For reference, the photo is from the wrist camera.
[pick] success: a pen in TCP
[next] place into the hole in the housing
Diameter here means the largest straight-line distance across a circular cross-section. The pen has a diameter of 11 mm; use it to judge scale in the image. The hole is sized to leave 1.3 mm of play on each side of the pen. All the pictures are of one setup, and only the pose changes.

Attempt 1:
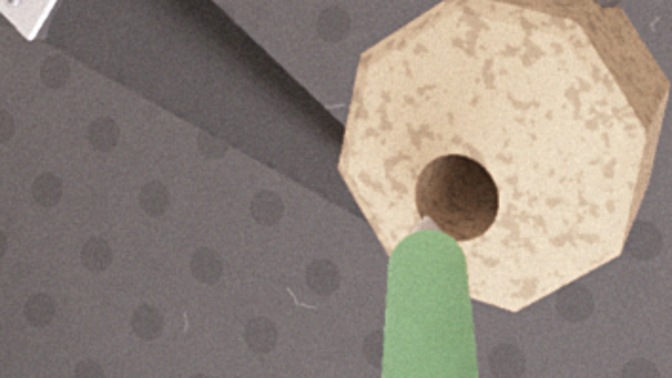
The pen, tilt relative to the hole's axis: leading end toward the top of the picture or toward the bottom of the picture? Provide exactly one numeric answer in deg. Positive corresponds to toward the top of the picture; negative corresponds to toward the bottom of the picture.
6
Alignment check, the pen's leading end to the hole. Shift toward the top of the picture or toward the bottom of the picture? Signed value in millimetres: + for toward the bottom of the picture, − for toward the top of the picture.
-3.1
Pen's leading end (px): (427, 219)
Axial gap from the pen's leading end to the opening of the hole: 2.0 mm

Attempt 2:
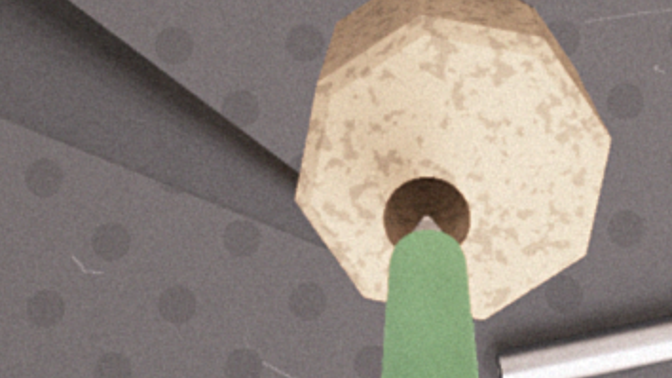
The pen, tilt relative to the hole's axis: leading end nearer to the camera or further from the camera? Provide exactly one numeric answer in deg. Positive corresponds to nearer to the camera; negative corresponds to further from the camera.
0
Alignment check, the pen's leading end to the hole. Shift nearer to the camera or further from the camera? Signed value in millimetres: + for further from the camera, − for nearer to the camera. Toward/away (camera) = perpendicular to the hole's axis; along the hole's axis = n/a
0.0
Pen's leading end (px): (427, 219)
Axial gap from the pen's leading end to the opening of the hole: 0.1 mm

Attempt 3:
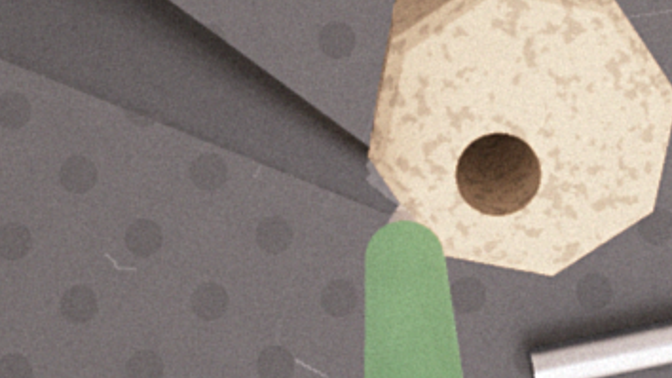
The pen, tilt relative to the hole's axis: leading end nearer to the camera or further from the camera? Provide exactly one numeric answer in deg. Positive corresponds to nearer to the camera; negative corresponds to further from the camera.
3
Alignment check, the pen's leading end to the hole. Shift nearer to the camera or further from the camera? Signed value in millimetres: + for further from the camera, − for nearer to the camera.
-2.7
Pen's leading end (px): (401, 208)
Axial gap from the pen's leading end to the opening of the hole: 4.5 mm

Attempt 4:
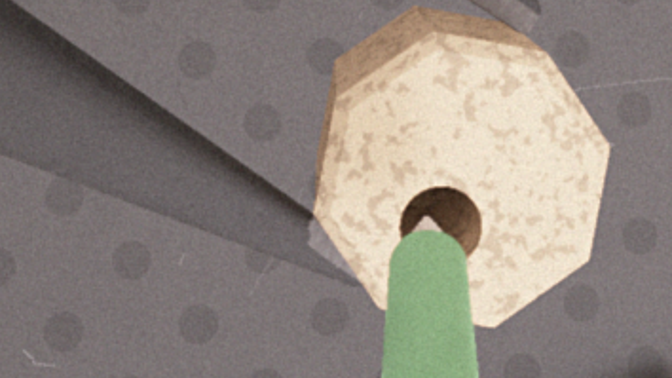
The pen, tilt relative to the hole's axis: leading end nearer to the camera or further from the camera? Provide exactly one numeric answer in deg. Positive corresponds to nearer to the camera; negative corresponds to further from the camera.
4
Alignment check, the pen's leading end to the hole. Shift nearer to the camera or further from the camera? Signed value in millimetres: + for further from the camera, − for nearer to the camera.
4.8
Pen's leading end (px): (427, 219)
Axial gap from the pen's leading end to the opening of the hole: 9.4 mm

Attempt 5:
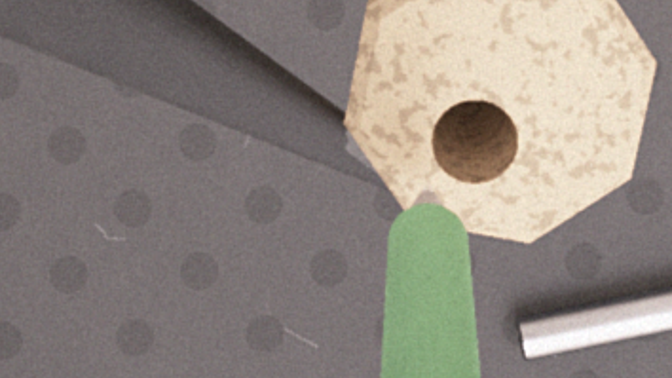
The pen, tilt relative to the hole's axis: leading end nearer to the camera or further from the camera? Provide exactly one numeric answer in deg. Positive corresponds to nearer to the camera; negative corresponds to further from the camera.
3
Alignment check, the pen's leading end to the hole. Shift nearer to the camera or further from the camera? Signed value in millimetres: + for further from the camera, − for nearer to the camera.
-5.5
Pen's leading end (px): (427, 188)
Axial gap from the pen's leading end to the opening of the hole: 3.8 mm

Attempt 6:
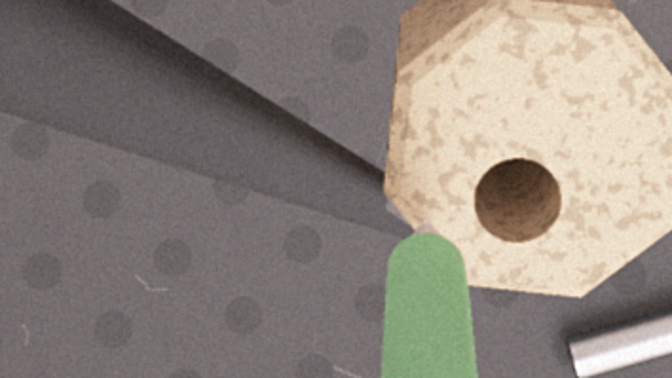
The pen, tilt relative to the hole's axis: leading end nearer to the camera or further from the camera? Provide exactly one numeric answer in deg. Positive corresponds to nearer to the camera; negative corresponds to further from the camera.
0
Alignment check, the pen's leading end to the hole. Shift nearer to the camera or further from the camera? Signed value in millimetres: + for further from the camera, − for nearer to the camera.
-1.8
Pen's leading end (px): (425, 223)
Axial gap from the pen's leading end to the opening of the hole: 0.2 mm

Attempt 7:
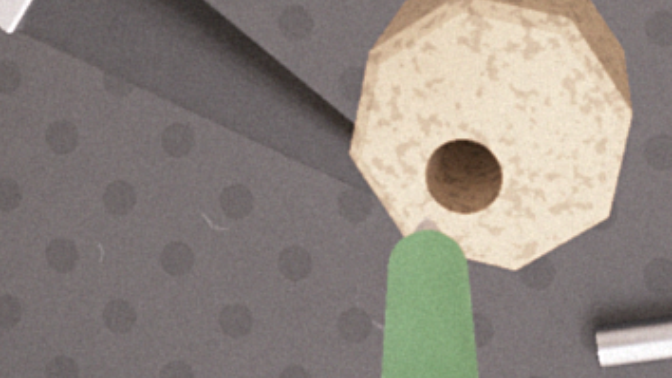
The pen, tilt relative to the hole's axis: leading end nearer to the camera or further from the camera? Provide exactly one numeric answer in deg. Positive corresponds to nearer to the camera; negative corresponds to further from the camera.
-3
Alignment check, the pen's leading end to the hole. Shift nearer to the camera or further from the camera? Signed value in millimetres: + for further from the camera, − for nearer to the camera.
0.4
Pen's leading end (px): (427, 219)
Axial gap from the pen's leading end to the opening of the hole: 22.5 mm

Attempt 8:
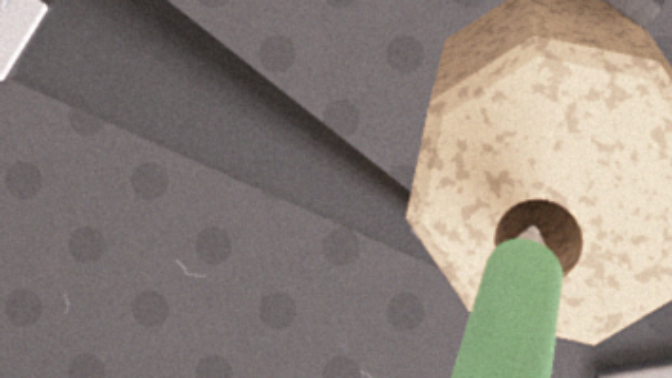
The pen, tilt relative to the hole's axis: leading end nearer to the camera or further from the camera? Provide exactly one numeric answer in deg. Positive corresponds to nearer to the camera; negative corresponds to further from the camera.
-1
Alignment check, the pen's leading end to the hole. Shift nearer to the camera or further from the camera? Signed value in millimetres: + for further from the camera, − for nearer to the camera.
2.0
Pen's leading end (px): (533, 229)
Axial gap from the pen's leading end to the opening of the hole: 0.2 mm
